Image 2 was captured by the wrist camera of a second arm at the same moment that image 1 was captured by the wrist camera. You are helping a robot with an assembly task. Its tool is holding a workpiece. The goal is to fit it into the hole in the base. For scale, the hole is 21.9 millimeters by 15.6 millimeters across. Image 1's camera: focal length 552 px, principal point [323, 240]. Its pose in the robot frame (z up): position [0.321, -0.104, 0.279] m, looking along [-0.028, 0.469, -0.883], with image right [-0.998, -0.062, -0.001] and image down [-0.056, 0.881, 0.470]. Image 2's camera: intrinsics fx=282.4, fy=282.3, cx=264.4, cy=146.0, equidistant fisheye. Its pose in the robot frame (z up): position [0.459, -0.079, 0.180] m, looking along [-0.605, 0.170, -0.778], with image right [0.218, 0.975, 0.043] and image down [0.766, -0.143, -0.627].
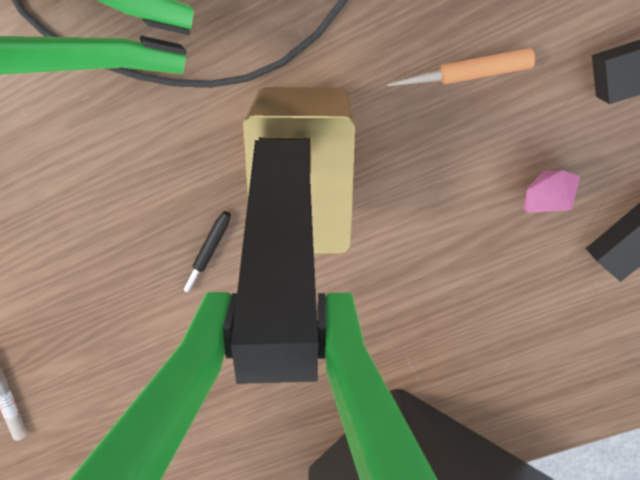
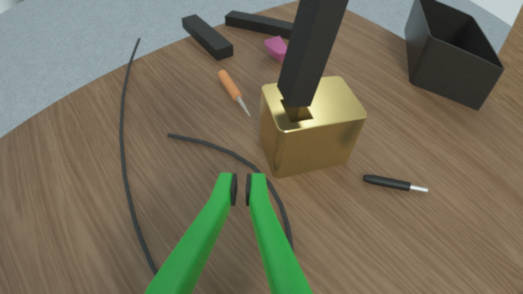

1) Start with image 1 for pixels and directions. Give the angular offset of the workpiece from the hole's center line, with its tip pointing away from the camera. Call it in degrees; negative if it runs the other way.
-9

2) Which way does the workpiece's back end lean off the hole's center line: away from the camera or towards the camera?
away

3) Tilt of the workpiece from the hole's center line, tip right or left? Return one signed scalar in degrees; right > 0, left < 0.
-5

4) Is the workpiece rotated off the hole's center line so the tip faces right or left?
left

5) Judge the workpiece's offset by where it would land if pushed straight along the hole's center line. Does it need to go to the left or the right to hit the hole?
right

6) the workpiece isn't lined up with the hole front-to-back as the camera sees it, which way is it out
forward, toward the camera

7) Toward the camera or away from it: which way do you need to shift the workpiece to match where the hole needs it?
Away
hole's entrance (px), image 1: [284, 155]
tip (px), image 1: [282, 156]
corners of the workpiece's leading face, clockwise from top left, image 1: [254, 140], [308, 139], [308, 172], [257, 173]
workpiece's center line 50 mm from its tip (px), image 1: [280, 230]
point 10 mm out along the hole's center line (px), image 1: [283, 163]
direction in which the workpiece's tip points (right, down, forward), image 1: [-0.04, -0.61, 0.79]
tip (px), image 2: [293, 96]
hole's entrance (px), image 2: [296, 108]
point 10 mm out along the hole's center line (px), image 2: [298, 97]
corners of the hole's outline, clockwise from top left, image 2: [280, 99], [301, 96], [313, 118], [290, 122]
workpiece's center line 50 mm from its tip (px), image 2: [316, 22]
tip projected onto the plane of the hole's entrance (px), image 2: [291, 110]
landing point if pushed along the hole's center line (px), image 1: [284, 147]
